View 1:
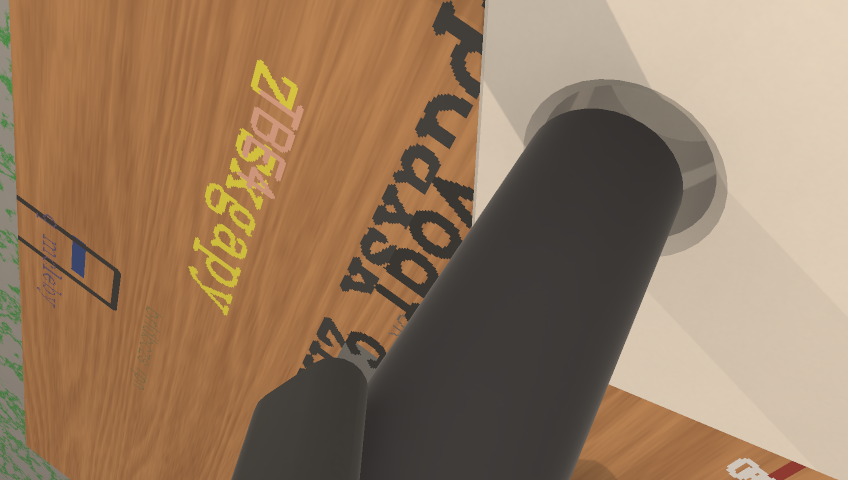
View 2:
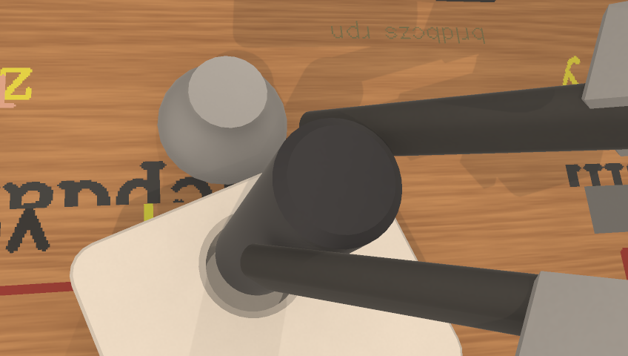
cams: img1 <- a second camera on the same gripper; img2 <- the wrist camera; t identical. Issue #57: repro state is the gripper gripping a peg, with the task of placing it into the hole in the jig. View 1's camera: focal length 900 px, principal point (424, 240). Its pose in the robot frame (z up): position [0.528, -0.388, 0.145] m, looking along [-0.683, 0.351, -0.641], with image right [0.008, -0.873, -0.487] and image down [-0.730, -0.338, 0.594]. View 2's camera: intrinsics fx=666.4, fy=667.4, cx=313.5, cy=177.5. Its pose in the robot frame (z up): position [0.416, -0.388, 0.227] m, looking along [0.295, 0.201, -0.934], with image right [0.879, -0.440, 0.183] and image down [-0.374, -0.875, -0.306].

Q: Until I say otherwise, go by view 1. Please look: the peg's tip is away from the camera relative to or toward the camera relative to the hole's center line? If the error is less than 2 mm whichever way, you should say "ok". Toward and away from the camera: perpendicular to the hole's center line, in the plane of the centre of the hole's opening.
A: ok
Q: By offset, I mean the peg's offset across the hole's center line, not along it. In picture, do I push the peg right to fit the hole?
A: Yes
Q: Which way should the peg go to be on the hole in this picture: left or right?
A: right
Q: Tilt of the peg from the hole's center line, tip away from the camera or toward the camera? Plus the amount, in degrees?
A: away, 4°
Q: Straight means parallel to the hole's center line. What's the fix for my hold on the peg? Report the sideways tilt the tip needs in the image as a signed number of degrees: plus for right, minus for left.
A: 3°
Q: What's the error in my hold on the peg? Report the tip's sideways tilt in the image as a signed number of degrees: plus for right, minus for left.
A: -3°
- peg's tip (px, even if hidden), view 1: (605, 172)
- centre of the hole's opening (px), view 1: (619, 173)
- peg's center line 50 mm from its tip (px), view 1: (468, 428)
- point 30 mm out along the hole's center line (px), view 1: (534, 307)
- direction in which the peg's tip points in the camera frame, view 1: [0.42, -0.58, 0.70]
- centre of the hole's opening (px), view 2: (253, 262)
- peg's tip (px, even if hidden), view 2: (255, 254)
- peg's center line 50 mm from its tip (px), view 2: (298, 217)
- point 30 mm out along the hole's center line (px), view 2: (266, 239)
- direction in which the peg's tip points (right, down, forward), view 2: [-0.26, 0.26, 0.93]
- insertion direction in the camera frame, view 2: [-0.18, 0.31, 0.93]
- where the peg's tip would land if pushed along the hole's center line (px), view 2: (254, 256)
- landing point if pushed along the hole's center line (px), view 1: (610, 164)
